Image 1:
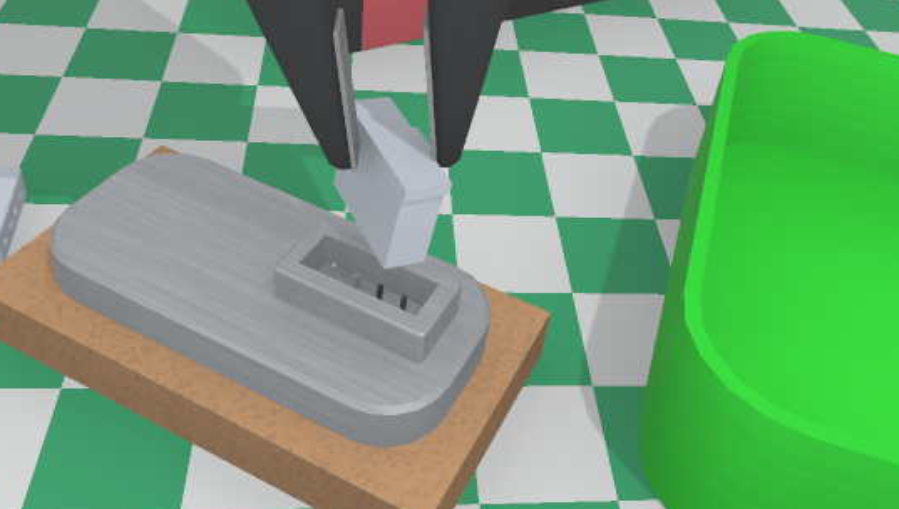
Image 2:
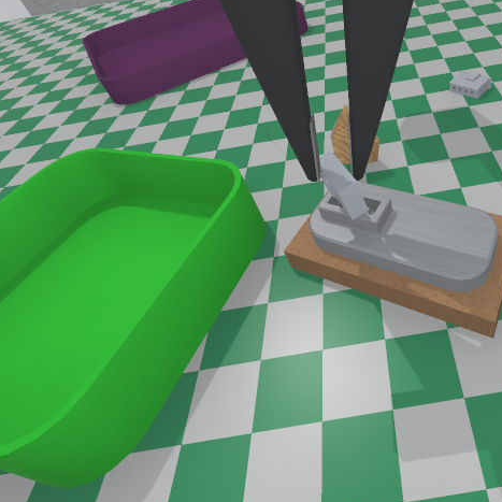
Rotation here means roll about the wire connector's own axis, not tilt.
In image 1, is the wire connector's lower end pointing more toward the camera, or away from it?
Away

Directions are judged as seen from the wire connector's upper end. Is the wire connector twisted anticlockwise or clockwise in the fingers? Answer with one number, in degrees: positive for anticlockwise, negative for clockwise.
28

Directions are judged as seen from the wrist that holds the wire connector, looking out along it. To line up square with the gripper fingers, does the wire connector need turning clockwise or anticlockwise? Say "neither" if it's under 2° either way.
Clockwise

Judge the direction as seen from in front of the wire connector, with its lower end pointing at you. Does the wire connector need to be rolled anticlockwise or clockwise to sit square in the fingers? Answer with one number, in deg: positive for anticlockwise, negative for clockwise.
28

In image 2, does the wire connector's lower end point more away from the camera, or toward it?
Away
